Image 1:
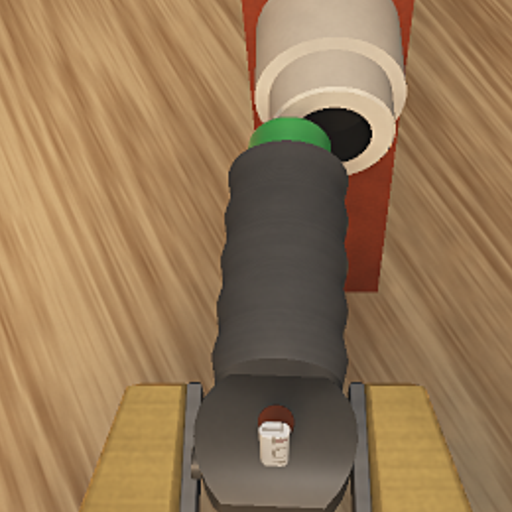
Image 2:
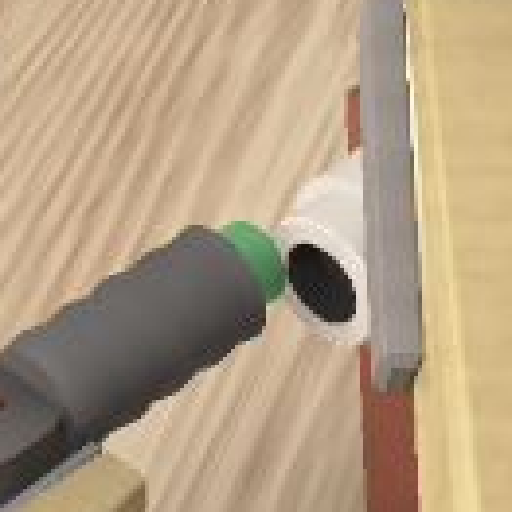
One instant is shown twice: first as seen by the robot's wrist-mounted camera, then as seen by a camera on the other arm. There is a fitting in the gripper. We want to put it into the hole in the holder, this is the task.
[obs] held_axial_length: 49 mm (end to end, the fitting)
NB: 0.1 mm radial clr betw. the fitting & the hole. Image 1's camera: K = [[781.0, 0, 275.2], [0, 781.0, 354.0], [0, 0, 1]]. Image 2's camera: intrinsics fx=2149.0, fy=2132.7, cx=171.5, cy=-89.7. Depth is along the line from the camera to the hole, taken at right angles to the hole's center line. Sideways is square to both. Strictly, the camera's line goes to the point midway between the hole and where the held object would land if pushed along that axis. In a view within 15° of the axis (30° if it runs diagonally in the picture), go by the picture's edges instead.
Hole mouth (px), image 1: (332, 137)
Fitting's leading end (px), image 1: (289, 145)
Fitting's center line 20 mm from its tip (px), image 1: (283, 273)
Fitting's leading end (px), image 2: (256, 258)
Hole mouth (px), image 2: (320, 283)
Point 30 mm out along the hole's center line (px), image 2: (147, 413)
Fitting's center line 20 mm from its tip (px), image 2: (134, 340)
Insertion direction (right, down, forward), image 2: [0.69, -0.38, 0.62]
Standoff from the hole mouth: 5 mm
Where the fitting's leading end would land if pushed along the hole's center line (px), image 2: (283, 239)
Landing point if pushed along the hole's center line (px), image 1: (289, 117)
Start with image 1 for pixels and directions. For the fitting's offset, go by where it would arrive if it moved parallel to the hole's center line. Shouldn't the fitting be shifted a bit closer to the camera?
No
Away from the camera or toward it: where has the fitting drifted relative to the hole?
Toward it
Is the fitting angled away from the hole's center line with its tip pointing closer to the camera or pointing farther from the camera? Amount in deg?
0°
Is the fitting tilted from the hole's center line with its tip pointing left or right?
Right
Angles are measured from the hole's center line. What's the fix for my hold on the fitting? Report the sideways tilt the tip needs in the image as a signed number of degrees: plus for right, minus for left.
-3°
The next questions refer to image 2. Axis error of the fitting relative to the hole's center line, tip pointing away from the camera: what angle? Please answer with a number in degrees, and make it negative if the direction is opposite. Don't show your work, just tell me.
-2
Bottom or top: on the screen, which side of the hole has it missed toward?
top
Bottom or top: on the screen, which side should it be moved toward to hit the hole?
bottom
